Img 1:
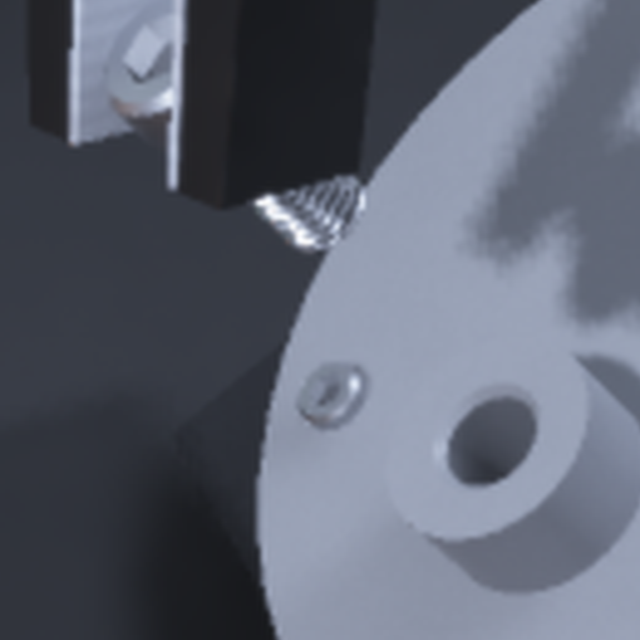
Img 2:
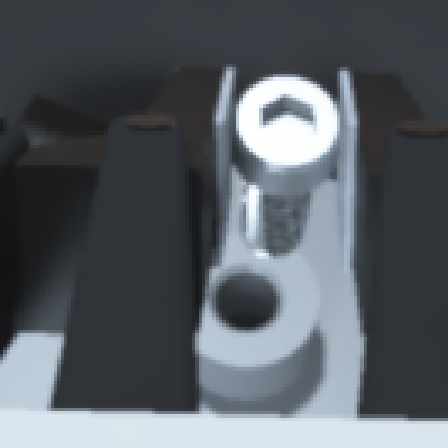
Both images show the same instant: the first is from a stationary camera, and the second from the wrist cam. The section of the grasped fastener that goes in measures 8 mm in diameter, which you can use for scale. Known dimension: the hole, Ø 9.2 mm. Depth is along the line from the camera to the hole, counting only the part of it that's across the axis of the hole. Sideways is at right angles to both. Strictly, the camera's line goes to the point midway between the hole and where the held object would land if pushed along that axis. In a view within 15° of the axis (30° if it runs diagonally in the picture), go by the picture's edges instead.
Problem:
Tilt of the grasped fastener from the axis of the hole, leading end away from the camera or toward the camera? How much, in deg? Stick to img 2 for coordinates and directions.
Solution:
away, 2°
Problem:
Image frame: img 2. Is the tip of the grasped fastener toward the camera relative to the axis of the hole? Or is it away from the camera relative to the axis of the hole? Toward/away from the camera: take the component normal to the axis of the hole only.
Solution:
toward
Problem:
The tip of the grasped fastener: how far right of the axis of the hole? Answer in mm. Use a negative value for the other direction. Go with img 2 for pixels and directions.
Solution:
3.1
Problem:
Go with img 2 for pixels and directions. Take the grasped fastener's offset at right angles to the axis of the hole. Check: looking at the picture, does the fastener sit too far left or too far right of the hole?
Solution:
Too far right
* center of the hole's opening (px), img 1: [486, 437]
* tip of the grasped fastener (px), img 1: [327, 215]
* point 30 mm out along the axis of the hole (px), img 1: [310, 276]
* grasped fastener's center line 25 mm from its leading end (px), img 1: [166, 55]
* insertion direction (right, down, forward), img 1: [0.61, 0.39, 0.69]
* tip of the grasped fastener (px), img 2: [272, 230]
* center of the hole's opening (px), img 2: [246, 298]
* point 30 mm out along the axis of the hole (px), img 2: [248, 188]
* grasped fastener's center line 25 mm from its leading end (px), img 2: [287, 125]
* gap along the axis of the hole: 29.3 mm
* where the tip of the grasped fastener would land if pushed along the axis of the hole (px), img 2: [267, 335]
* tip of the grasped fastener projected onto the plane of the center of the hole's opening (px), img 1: [497, 375]
